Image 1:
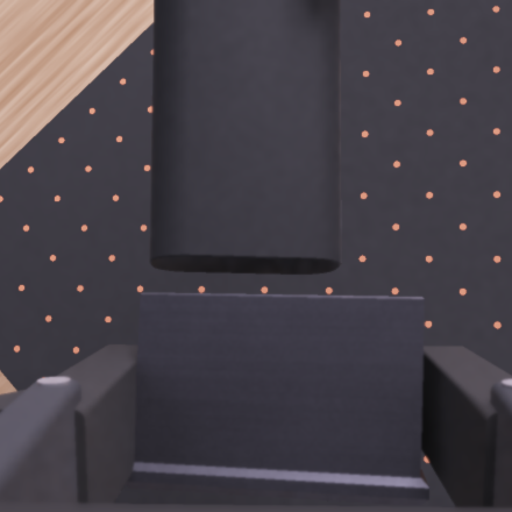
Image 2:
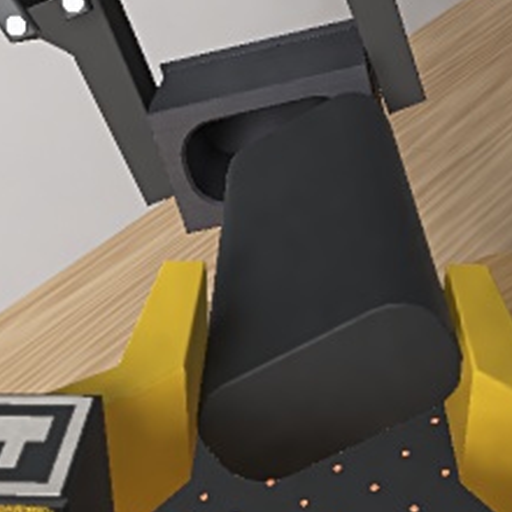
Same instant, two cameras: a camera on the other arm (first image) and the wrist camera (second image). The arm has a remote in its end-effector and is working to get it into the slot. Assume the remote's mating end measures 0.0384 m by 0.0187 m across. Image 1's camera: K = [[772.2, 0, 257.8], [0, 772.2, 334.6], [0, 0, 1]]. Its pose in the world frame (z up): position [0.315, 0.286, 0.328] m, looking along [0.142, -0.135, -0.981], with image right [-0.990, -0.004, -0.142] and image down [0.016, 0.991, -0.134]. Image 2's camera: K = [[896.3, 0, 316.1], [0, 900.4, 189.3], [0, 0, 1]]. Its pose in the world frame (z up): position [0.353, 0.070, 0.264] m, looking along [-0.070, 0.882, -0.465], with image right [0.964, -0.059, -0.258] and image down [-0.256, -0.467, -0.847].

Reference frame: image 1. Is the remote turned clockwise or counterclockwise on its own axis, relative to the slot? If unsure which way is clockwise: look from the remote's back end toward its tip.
Counterclockwise
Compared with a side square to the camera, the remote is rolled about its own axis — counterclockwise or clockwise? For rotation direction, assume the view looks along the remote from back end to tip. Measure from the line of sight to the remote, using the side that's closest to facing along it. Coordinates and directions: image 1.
Counterclockwise
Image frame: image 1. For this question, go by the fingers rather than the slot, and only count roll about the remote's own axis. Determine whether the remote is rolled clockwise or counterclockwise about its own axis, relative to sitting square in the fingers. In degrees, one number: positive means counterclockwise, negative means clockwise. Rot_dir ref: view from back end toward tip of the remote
31.1
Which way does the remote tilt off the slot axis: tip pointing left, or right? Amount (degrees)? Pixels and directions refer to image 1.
2.0° right
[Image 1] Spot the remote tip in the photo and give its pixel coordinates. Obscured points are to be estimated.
(245, 266)
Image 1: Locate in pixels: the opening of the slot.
(289, 305)
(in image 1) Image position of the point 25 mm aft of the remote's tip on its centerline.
(246, 145)
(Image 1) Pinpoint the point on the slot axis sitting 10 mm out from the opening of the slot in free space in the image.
(291, 255)
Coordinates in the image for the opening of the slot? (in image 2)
(272, 153)
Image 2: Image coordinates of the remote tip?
(310, 155)
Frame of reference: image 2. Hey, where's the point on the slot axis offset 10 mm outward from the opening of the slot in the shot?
(270, 171)
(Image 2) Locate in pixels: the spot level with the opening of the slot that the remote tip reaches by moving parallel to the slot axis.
(310, 141)
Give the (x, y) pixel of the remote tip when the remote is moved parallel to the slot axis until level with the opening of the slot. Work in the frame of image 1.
(243, 303)
